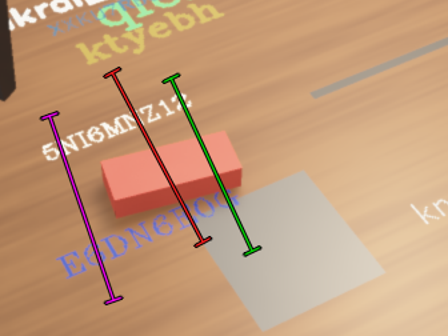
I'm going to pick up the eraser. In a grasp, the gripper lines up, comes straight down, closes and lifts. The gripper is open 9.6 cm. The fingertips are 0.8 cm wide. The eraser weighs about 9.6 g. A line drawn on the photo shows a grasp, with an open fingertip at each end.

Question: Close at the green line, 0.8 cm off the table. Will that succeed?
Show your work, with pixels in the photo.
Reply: Open fingertips: [171, 78] and [252, 251]
Way in: clear.
The fingers overlap it by 0.3 cm from their tips.
Width at the pads: 2.0 cm
Once gripped, the pads press on it head-on.
Weight: about 9.6 g
Center of mass: [171, 173], 1.6 cm horizontally from the middle of where it's gripped
The pads can hold that.
Answer: Yes.
